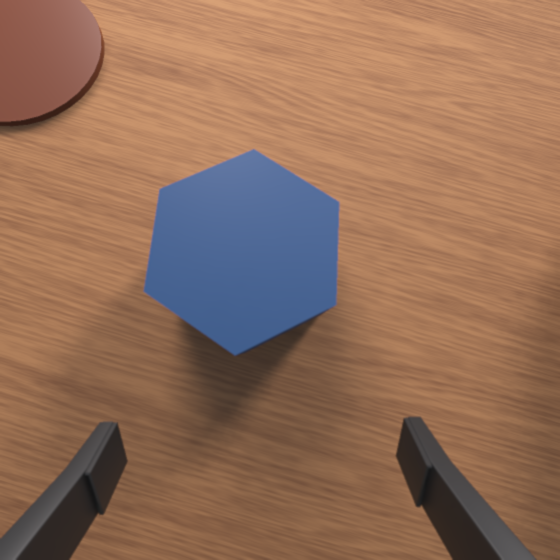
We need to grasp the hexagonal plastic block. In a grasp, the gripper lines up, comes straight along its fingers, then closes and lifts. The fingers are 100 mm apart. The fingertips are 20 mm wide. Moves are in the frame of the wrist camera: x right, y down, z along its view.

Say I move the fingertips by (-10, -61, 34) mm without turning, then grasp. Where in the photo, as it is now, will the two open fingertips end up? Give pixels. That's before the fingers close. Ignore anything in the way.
(137, 274) and (351, 273)

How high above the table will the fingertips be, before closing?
22 mm

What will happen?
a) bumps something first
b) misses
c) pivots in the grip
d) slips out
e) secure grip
e

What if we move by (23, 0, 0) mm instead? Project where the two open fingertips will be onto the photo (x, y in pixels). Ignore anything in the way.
(186, 441) and (460, 436)

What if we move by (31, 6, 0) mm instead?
(209, 457) and (483, 451)

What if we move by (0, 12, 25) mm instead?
(150, 441) and (378, 436)

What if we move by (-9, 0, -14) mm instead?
(74, 463) and (387, 457)
